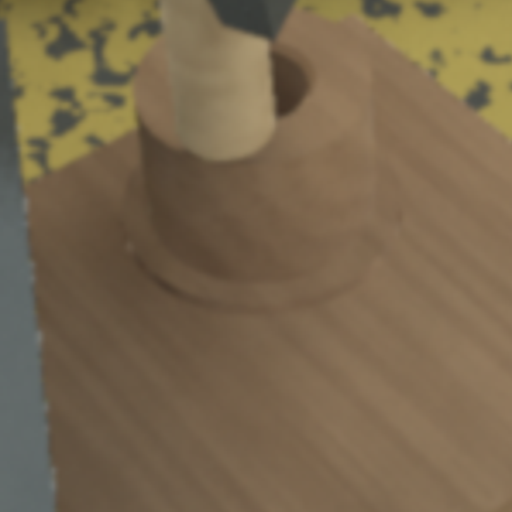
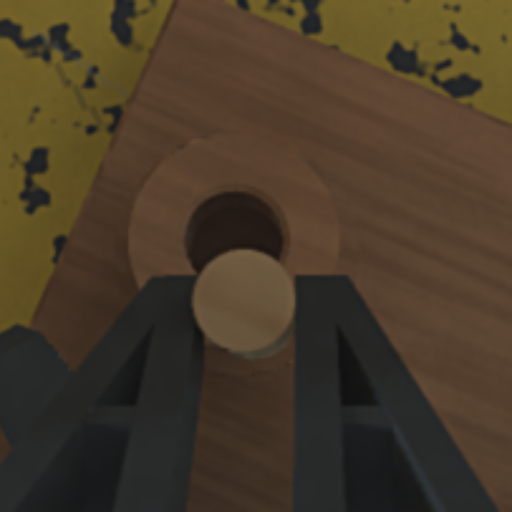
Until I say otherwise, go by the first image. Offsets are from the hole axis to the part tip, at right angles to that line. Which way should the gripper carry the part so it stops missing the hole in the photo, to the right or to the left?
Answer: It should carry it to the right.
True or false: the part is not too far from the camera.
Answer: True
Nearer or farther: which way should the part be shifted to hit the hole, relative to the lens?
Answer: Farther
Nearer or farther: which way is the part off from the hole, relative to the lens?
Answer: Nearer
